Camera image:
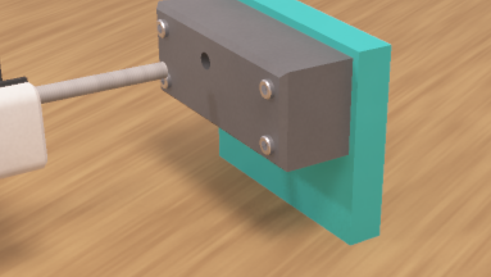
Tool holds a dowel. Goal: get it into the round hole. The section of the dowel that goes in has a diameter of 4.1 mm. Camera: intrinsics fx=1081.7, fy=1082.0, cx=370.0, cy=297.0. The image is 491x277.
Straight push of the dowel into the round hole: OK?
Yes. It's lined up and straight, so push it straight in.
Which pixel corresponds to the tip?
[163, 70]
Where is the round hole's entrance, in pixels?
[205, 61]
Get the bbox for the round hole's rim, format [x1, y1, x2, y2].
[200, 52, 210, 70]
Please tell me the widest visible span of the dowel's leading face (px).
17 px
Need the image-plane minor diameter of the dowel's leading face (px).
7 px
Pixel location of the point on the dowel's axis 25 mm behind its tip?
[69, 89]
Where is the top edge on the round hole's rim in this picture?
[203, 52]
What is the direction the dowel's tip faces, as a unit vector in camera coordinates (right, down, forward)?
[0.79, -0.29, 0.54]
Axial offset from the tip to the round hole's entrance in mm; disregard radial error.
11.8 mm
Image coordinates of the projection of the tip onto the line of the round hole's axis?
[163, 69]
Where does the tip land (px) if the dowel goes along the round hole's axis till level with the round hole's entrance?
[205, 61]
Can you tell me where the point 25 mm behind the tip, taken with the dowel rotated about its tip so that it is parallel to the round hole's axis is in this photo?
[69, 89]
